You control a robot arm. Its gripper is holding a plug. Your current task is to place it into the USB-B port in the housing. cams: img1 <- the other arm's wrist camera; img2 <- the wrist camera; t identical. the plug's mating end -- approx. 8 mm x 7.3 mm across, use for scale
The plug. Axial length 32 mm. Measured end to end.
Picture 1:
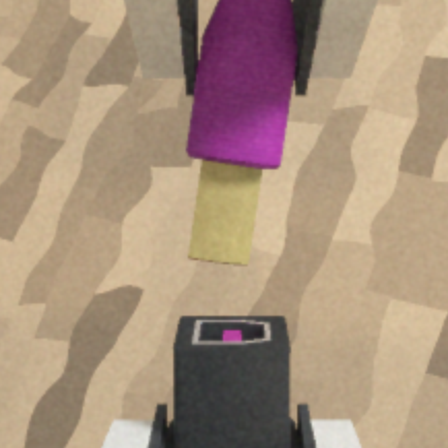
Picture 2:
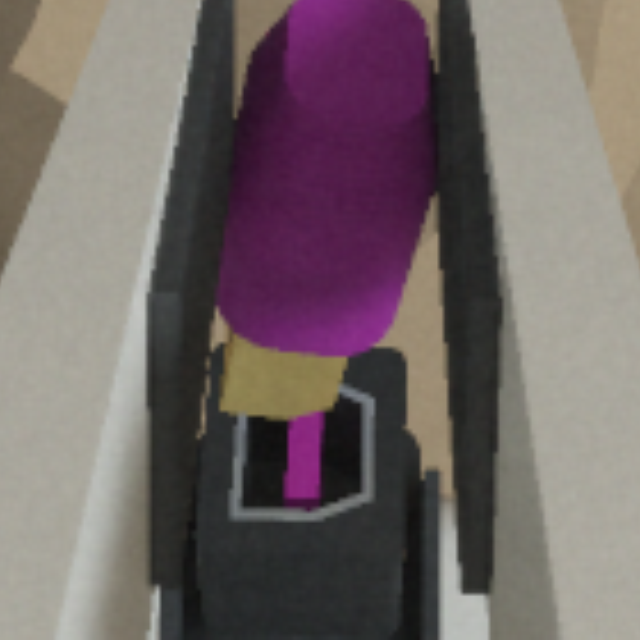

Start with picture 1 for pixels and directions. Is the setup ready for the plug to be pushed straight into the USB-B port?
No. Tilt the plug's tail end 8° to the left and 4° toward the viewer, pivoting on its leading end. Shift the plug 1.6 mm to the right and 1.3 mm toward the viewer. Then guide it straight in.
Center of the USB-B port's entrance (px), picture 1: [232, 331]
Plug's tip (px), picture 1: [218, 258]
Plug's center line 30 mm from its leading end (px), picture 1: [254, 13]
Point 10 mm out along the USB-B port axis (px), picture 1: [232, 252]
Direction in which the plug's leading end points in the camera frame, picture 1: [-0.14, 0.98, 0.10]
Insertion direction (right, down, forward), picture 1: [0.00, 0.99, 0.16]
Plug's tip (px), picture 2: [279, 362]
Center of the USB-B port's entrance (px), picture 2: [304, 446]
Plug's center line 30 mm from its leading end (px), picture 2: [351, 78]
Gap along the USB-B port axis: 8.9 mm
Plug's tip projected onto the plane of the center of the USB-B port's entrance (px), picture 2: [281, 426]
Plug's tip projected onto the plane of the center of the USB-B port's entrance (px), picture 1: [219, 328]
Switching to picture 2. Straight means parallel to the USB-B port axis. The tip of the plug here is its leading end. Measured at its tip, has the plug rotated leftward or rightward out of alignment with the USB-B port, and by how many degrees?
Leftward, 9°
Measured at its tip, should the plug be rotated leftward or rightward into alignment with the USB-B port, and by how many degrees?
Rightward, 9°
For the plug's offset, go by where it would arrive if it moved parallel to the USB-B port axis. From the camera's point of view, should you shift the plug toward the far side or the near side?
The near side
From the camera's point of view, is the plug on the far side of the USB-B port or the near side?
The far side
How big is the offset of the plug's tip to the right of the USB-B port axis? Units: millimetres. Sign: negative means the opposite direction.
-1.5
